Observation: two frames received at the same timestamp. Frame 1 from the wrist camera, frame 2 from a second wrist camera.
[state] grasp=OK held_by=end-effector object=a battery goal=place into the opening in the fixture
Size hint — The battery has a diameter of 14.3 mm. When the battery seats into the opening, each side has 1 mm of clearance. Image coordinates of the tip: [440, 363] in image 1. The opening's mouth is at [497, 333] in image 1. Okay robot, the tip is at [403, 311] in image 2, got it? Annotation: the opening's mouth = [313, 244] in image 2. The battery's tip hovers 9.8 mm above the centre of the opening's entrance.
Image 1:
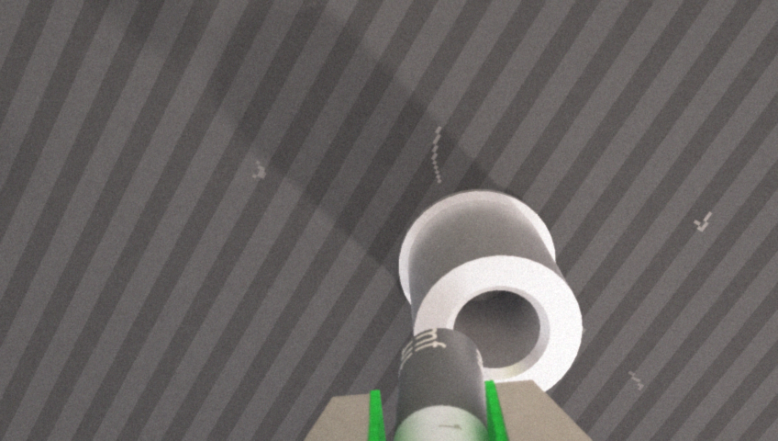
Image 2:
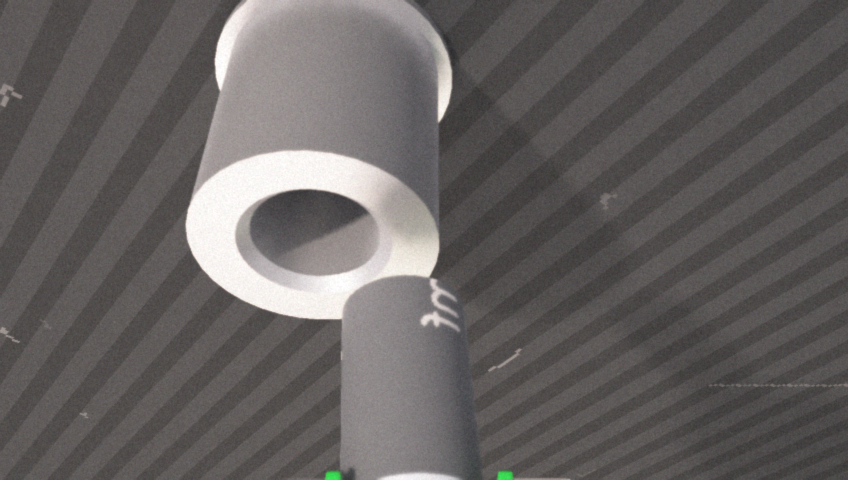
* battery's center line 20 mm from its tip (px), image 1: [441, 431]
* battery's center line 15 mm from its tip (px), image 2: [408, 424]
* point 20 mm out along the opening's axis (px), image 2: [296, 382]
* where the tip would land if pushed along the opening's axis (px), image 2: [405, 248]
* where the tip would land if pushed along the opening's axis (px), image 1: [436, 337]

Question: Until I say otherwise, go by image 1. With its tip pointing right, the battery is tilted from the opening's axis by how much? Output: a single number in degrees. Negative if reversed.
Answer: 4

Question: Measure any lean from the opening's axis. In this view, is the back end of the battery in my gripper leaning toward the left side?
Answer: Yes
